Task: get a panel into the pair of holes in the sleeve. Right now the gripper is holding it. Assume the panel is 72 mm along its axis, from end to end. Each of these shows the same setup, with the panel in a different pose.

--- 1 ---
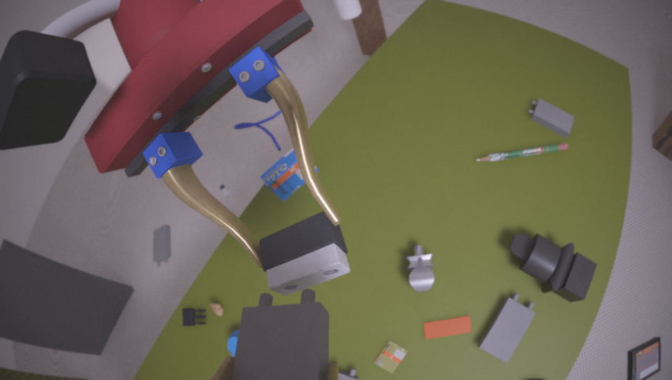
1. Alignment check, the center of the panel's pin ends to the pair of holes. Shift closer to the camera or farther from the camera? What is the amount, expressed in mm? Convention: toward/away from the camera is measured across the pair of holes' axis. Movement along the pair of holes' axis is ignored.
2.1 mm closer

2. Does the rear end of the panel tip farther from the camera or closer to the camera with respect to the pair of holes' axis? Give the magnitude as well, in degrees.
9° closer
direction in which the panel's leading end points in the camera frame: [-0.01, -0.66, 0.75]

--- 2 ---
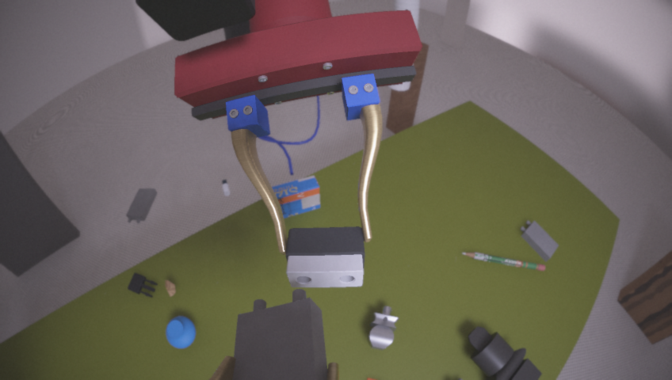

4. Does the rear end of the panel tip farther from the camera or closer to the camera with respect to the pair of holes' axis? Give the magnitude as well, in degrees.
7° closer
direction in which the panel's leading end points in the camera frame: [-0.11, -0.58, 0.81]

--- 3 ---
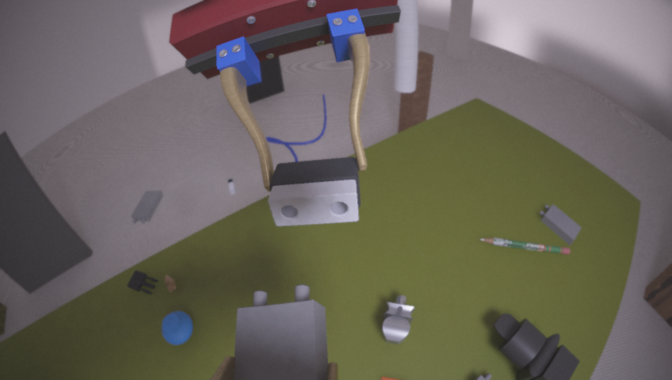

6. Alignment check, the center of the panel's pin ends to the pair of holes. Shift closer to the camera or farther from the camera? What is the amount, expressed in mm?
33.2 mm closer

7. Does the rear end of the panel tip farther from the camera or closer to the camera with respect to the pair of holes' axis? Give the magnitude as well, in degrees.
12° farther
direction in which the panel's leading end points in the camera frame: [-0.06, -0.76, 0.65]

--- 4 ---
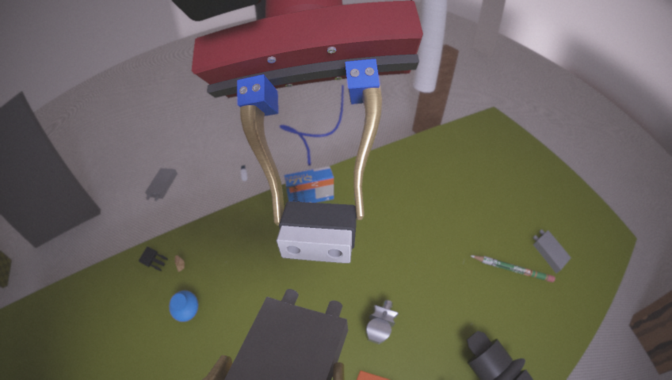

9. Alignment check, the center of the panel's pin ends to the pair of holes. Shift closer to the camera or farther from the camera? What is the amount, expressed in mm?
0.6 mm closer
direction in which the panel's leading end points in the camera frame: [0.30, -0.63, 0.72]

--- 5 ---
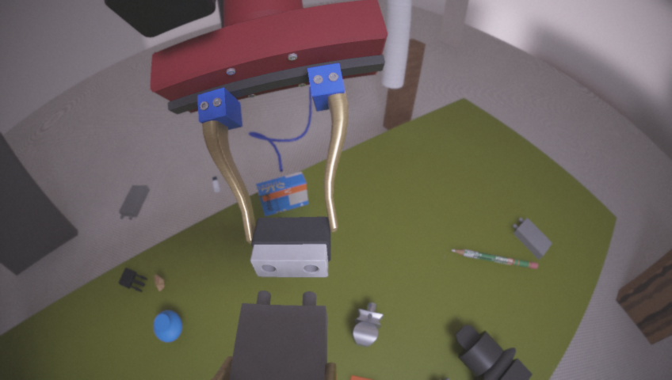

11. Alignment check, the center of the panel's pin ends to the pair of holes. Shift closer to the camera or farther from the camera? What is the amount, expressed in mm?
0.0 mm

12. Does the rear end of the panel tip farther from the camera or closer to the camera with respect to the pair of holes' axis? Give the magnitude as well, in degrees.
0°
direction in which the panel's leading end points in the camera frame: [-0.01, -0.66, 0.75]

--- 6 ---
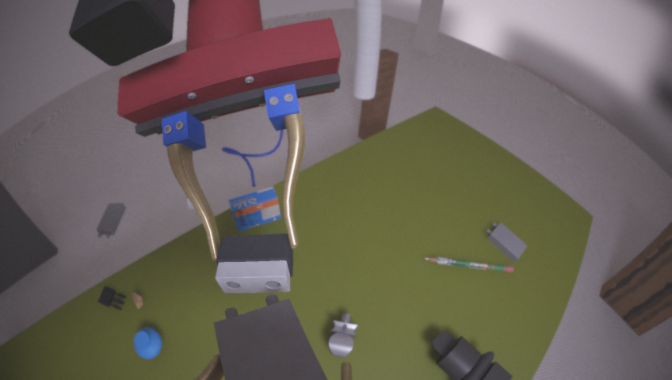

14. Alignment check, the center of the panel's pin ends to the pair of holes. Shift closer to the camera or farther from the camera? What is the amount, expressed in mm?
0.0 mm

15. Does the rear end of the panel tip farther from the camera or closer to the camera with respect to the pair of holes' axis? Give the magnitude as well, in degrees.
15° closer
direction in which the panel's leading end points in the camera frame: [-0.42, -0.45, 0.79]

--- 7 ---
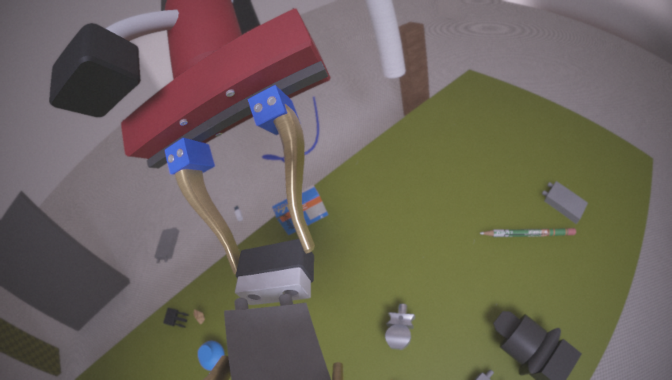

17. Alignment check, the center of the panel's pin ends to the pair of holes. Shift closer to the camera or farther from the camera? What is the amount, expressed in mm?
7.1 mm farther

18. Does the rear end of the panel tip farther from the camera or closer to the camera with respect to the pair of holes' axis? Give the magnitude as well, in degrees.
9° closer
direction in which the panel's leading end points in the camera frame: [-0.30, -0.55, 0.77]

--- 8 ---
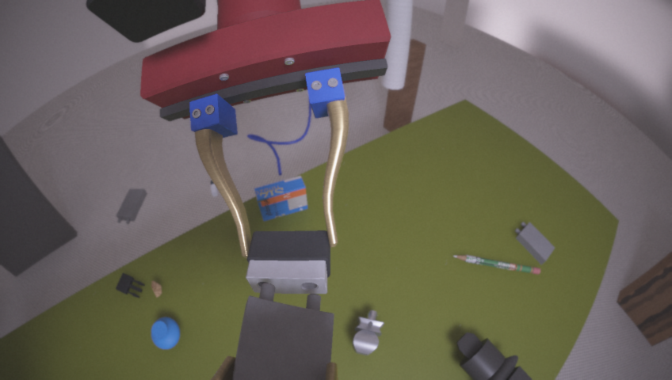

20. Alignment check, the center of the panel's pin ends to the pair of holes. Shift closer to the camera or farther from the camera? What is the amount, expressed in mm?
4.5 mm farther

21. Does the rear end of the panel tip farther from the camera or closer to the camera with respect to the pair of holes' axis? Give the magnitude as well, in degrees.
7° farther
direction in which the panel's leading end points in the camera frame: [0.06, -0.75, 0.66]
